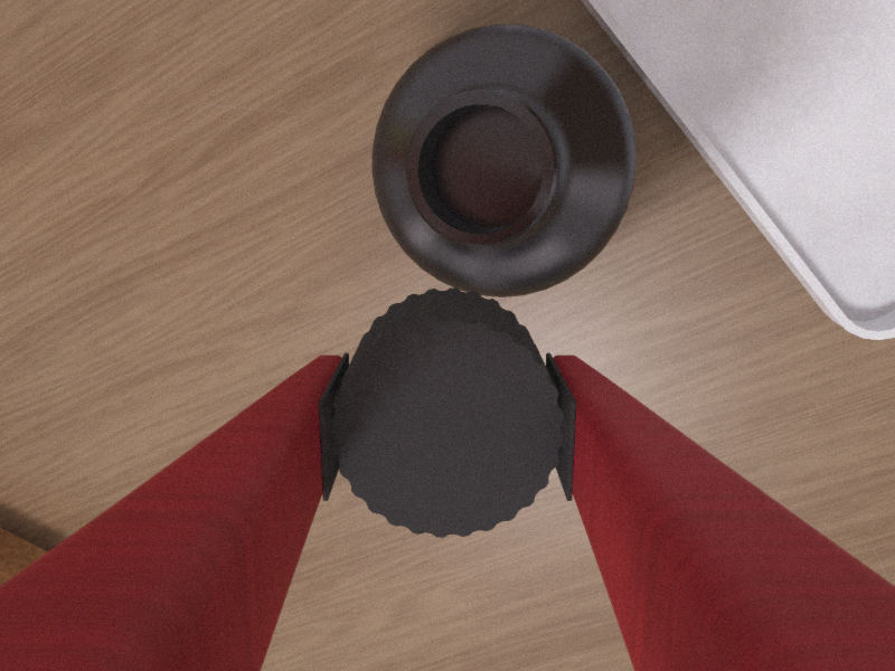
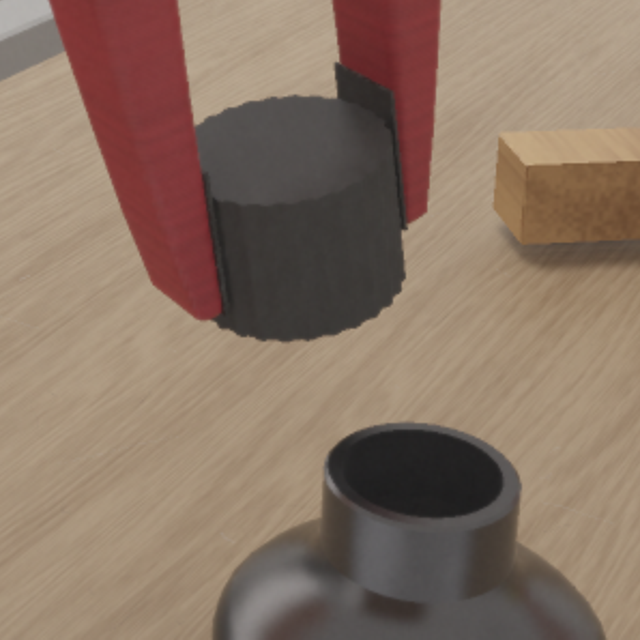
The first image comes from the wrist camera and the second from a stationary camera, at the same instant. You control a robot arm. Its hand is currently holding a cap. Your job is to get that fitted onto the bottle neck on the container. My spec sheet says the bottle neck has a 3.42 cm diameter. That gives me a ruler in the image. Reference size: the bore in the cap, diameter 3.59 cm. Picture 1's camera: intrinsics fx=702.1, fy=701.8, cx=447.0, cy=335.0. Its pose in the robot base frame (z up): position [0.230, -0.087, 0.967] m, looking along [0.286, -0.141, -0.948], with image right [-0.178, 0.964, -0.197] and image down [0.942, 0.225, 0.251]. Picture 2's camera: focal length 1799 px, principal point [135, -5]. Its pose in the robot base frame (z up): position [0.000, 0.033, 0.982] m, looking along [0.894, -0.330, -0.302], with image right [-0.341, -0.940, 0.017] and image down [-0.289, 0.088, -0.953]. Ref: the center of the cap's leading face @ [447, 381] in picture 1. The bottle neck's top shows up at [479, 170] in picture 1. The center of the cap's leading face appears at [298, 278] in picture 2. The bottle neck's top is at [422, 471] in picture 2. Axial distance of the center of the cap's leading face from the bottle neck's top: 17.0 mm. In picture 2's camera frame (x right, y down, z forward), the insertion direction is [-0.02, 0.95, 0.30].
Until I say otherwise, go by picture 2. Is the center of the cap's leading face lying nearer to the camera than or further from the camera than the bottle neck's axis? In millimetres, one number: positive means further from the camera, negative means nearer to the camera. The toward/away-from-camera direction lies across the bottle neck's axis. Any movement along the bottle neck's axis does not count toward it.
36.6

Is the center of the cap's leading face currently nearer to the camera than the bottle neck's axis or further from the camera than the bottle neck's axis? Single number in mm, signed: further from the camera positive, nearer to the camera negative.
36.6
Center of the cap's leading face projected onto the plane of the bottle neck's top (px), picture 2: [294, 357]
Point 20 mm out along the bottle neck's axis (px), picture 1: [463, 173]

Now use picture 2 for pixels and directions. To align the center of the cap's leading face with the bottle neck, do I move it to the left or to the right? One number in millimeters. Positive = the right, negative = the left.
24.5

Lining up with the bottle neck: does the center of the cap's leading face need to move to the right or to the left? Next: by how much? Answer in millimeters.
Right, 24.5 mm
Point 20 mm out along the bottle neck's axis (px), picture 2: [429, 369]

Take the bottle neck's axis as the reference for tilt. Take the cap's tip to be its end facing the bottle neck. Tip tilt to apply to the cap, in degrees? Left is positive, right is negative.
+8°
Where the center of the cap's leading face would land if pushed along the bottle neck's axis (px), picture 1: [461, 359]

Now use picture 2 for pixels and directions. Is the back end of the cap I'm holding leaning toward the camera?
Yes.
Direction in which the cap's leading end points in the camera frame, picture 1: [0.00, -0.24, 0.97]
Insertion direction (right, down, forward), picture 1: [0.20, -0.25, 0.95]
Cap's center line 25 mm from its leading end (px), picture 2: [283, 166]
